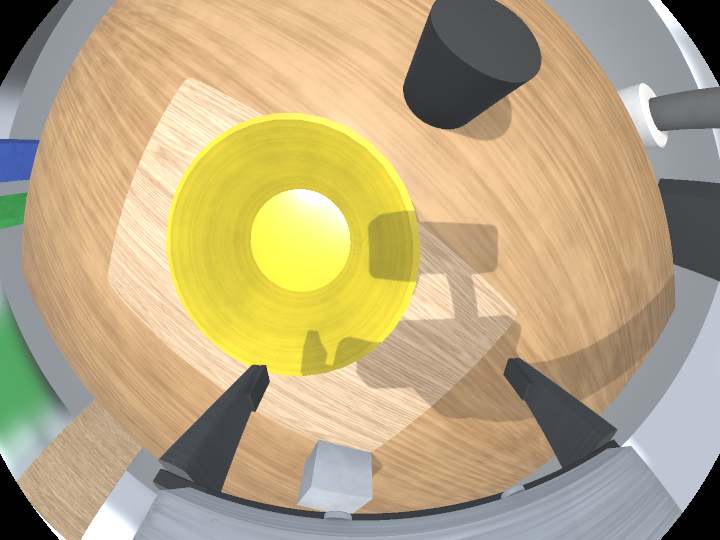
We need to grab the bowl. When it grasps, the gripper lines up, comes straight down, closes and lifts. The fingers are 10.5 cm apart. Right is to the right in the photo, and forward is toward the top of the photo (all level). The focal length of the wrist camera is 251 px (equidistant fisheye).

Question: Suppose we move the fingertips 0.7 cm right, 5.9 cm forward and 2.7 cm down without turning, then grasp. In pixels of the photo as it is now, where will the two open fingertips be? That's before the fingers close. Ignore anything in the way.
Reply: (288, 226) and (509, 229)

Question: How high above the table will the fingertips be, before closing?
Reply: 6.7 cm

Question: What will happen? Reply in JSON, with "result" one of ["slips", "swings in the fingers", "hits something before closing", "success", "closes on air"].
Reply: {"result": "closes on air"}

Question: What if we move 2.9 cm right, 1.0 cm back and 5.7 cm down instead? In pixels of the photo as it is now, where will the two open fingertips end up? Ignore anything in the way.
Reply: (344, 333) and (497, 326)

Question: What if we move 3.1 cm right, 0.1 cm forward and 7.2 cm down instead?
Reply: (349, 308) and (494, 304)

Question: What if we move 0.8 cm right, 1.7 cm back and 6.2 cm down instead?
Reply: (314, 337) and (468, 334)

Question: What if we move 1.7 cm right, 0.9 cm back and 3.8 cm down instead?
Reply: (320, 347) and (495, 340)

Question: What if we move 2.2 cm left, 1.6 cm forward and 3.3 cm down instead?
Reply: (247, 307) and (446, 308)

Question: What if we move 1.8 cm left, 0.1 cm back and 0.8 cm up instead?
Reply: (226, 381) and (476, 384)
